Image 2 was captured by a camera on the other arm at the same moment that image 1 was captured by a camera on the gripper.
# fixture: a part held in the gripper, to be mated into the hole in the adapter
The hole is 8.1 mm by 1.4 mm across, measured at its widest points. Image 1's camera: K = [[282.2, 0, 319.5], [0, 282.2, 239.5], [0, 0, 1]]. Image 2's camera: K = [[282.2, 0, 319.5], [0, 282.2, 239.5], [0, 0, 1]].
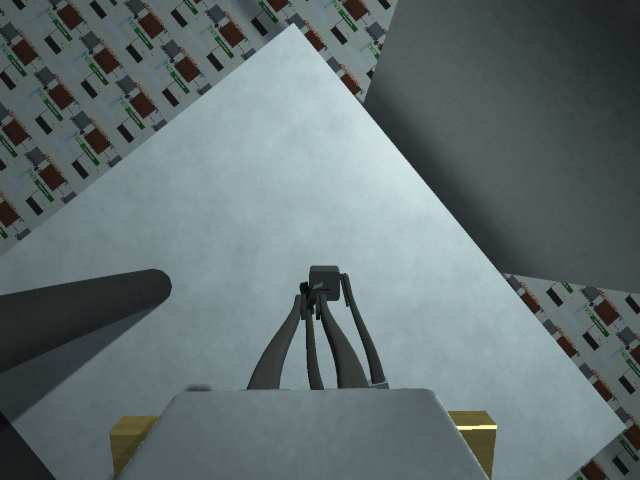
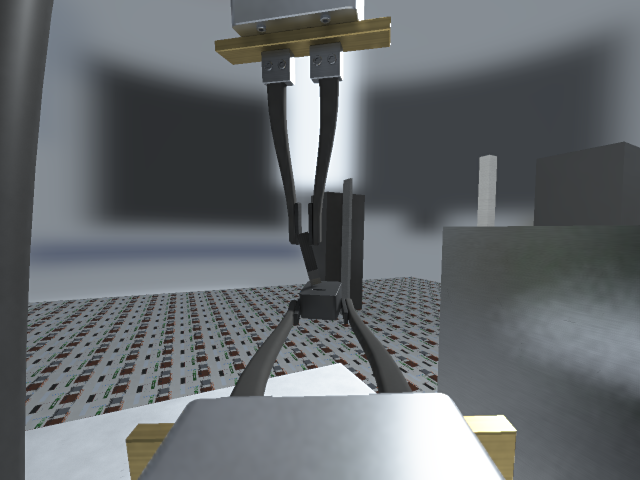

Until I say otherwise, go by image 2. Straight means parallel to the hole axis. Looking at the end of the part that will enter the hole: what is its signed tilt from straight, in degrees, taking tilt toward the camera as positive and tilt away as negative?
-4.4°

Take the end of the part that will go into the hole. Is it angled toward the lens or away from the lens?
Away from the lens

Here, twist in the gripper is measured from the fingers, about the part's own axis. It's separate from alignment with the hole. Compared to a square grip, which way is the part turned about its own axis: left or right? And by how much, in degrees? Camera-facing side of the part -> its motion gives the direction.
Right, 23.0 degrees

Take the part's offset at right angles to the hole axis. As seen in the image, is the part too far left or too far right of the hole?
Too far left

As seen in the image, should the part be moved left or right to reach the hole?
Right

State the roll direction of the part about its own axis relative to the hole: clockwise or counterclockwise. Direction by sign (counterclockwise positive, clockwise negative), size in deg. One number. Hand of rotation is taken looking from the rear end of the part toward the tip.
22.1

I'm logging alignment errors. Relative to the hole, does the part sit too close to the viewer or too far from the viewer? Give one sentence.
It sits too far from the viewer.

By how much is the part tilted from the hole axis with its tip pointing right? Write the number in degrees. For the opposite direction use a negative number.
11.1
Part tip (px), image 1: (319, 282)
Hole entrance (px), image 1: (323, 290)
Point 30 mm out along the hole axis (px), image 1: (324, 306)
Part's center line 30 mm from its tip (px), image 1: (311, 302)
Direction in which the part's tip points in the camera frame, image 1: [0.18, -0.29, 0.94]
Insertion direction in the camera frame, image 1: [0.01, -0.18, 0.98]
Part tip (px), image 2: (316, 284)
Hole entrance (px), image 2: (319, 289)
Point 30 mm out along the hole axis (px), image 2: (316, 243)
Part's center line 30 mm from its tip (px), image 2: (304, 241)
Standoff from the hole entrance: 0.9 mm
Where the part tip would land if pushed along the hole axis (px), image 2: (316, 285)
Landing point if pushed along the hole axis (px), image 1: (319, 281)
